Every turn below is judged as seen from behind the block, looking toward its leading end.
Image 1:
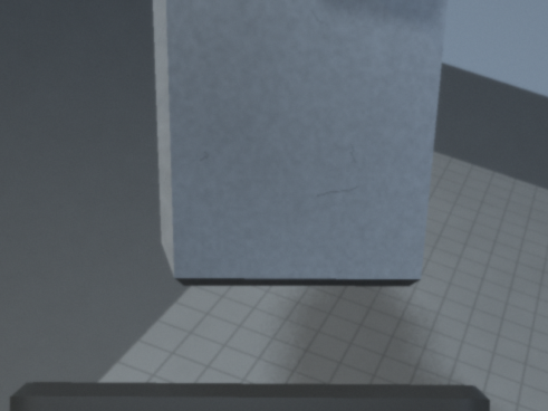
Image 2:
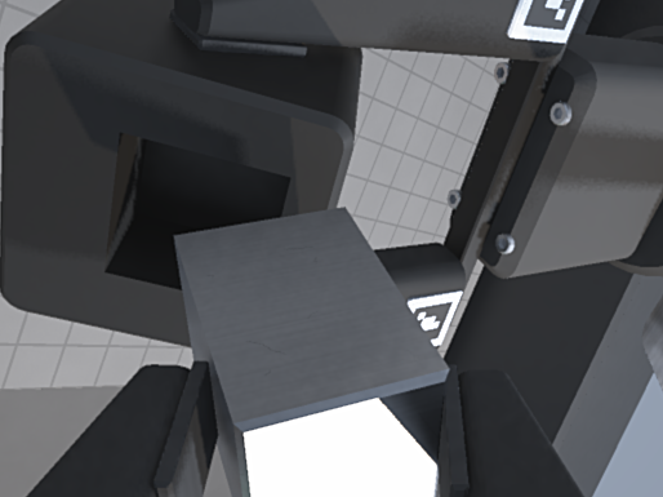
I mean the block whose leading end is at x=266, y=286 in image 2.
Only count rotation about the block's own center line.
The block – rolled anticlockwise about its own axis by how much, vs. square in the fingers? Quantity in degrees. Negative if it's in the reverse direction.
-1

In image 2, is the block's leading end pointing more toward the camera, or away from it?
away
